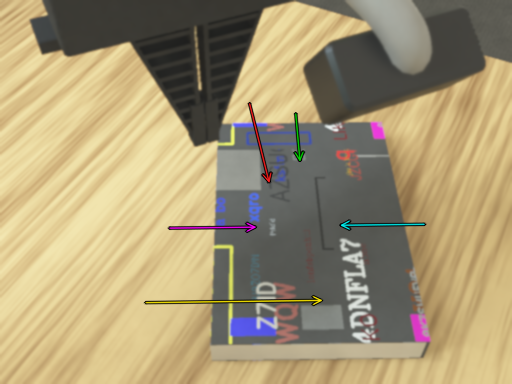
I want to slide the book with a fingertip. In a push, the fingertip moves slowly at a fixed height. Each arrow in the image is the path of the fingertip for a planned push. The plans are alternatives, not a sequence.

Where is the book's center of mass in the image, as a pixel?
[307, 226]

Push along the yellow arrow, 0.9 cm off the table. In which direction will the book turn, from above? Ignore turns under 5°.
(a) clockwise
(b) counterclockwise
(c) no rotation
b

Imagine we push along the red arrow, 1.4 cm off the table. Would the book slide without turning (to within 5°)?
No
